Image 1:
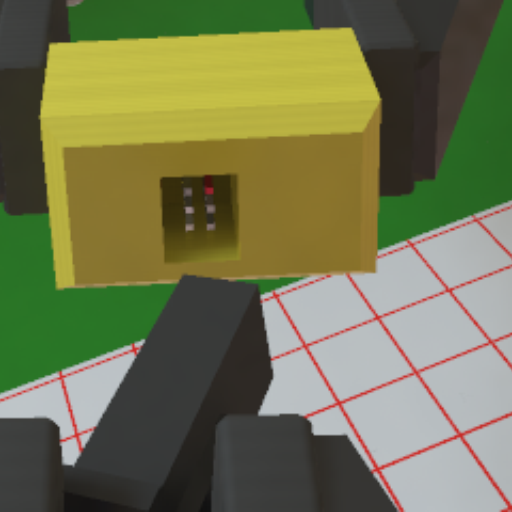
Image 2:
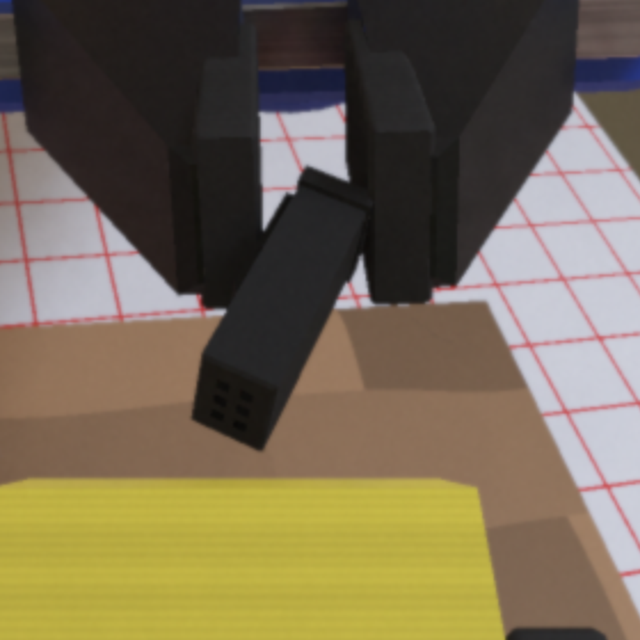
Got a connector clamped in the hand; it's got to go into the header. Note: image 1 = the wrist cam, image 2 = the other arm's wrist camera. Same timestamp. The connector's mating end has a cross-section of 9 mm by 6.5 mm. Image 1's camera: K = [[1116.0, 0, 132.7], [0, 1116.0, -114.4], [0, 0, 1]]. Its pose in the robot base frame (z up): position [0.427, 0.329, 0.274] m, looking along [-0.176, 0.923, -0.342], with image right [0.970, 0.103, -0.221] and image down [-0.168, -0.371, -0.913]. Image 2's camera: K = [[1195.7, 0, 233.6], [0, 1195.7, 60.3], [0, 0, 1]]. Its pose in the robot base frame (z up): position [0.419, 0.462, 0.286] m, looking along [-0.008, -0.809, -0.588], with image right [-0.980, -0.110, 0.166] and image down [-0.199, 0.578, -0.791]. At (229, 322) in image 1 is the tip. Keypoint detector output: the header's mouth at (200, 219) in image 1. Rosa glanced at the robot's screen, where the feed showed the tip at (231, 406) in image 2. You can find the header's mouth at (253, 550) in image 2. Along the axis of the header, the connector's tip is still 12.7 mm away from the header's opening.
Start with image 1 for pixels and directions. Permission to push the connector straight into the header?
No. Tilt the connector's rear end 24° right, pivoting on its tip. Twist it 7° clockwise, as seen from its rear end. Shift the connector 1.5 mm left and 0.7 mm to the near side. Then slide it straight in.
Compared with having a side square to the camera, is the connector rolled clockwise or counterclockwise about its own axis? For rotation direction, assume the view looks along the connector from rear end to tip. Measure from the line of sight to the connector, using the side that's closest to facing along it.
counterclockwise
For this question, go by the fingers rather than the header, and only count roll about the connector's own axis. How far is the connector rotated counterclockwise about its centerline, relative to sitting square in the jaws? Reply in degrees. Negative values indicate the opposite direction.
10
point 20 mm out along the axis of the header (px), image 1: (217, 385)
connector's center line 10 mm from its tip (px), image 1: (185, 412)
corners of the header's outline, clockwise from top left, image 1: (159, 177), (237, 173), (239, 260), (164, 263)
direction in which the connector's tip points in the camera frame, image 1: [0.40, -0.34, 0.85]
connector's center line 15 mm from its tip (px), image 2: (300, 277)
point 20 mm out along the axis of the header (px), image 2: (250, 328)
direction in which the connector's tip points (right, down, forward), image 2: [-0.41, 0.55, -0.73]
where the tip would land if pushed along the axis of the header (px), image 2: (231, 555)
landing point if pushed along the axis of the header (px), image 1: (217, 224)
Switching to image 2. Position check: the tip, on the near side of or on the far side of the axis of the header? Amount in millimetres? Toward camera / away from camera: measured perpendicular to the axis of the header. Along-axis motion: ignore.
far side, 0.6 mm
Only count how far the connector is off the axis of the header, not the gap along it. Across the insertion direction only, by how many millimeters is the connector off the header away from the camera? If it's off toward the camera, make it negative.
+0.6 mm
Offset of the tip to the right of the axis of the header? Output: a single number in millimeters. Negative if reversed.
-1.6
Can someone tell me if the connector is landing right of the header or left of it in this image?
It's landing left of it.
